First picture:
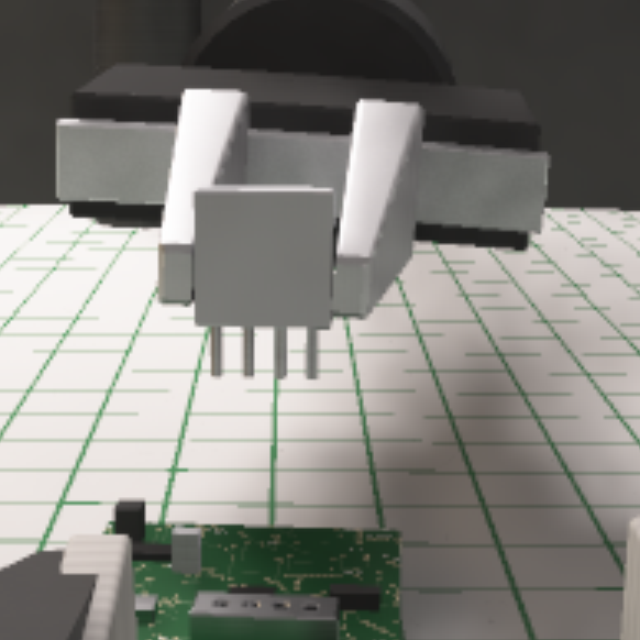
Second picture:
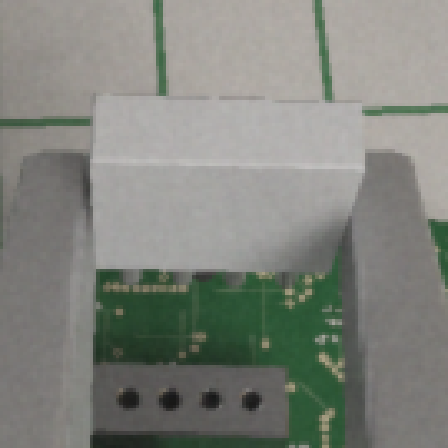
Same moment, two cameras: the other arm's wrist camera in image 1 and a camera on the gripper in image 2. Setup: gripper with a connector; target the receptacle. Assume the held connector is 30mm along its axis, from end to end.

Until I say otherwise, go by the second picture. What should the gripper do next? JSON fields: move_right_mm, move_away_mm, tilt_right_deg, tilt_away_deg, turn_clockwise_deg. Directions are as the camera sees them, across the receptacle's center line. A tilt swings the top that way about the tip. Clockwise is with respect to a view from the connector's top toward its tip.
{"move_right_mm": -0.3, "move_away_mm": 0.0, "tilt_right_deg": 0, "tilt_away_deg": 0, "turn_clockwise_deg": 0}
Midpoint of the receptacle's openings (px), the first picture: [265, 604]
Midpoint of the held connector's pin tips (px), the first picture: [264, 376]
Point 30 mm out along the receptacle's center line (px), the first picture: [265, 434]
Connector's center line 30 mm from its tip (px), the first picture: [264, 189]
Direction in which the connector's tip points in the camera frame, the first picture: [0.00, 0.95, 0.30]
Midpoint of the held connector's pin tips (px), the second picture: [208, 277]
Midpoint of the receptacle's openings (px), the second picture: [190, 399]
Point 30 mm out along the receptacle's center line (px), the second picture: [201, 312]
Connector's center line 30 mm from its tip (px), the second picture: [227, 130]
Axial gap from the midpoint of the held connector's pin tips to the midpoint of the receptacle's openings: 39.5 mm
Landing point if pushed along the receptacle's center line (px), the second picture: [192, 399]
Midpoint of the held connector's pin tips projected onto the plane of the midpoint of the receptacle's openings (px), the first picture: [263, 604]
